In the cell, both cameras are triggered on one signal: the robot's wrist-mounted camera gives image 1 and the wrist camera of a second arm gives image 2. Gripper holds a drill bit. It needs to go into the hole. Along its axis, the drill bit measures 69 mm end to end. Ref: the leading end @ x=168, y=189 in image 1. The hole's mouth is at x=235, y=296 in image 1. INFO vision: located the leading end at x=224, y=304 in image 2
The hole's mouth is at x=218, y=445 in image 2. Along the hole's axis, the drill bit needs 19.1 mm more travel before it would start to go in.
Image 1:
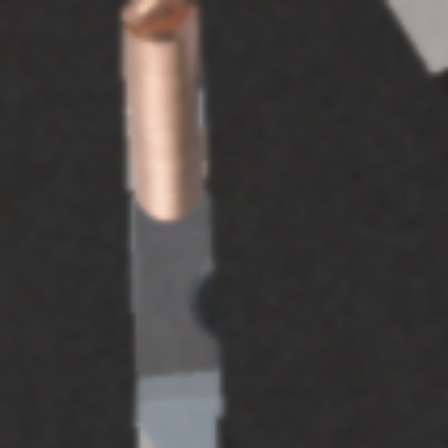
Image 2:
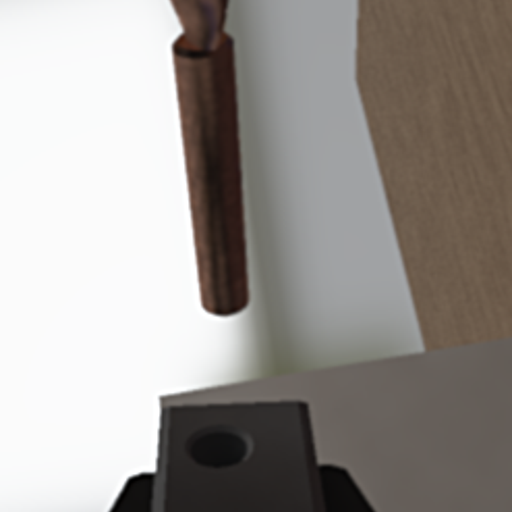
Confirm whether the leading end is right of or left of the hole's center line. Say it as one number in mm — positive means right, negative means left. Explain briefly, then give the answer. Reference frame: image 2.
Leading end at x=224, y=304, hole at x=218, y=445
Gap along the axis ≈ 19.1 mm
Pushed straight in, it lands at x=230, y=434
Its miss has a component of 12.5 px right
Scale that way ≈ 7.8 px/mm
Offset = 12.5 / 7.8 = 1.6 mm
=> 1.6

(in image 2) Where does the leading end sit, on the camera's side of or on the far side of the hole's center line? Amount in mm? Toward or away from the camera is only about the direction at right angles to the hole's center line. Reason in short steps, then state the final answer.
Image 2: leading end at x=224, y=304, hole at x=218, y=445
Image 1: leading end at x=168, y=189, hole at x=235, y=296
Let g be the gap along the axis, d the offset away from image 2's camera, and s the offset to the right in image 2
s ≈ 1.6 mm
In image 2 it looks 16.3 mm out along the axis: 0.79 g + 0.62 d - 0.01 s = 16.3
In image 1 it looks -1.5 mm across the axis (right is positive): -0.95 d + 0.32 s = -1.5
Solving: g = 19.0 mm, d = 2.1 mm
=> Far side, 2.1 mm

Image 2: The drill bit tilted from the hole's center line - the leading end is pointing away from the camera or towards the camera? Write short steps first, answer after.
If it were straight, the drill bit would be seen about 61° from end-on
It's seen about 50° from end-on
Its tail end leans 61 - 50 = 11° towards the camera, so its leading end points away from the camera
=> Away

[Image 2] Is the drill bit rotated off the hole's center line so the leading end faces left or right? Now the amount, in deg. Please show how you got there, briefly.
Leading end at x=224, y=304
30 mm back along its center line: x=202, y=49
If it were straight, that would be at x=212, y=28
The difference has a component of 11.0 px left
At about 10.67 px/mm, that's 11.0 / 10.67 = 1.0 mm
Its tail end leans asin(1.0 / 30) = 2° that way, so its leading end points right
=> Right, 2°
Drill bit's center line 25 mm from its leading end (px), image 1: x=161, y=45
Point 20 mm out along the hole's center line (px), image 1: x=192, y=199
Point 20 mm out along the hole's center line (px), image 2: x=211, y=307
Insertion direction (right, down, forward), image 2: [0.06, 0.80, 0.59]
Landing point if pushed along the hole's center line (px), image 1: x=211, y=282
